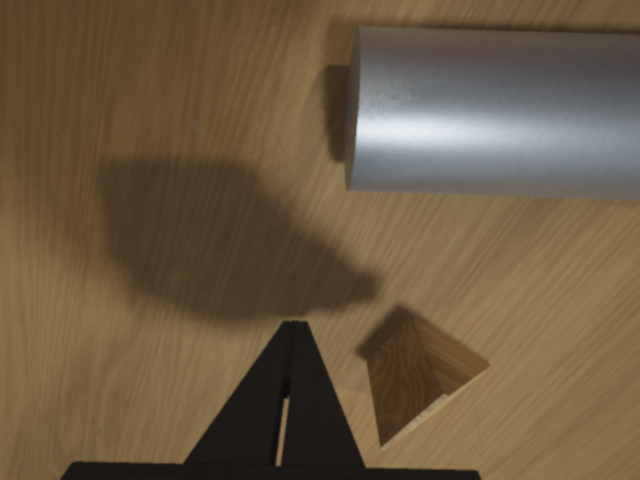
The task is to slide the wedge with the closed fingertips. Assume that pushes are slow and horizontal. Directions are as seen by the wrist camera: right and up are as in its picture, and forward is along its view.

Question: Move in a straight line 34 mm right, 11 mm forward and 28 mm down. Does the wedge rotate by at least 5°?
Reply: Yes

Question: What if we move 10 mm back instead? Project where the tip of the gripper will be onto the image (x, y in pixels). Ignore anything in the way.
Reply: (293, 336)
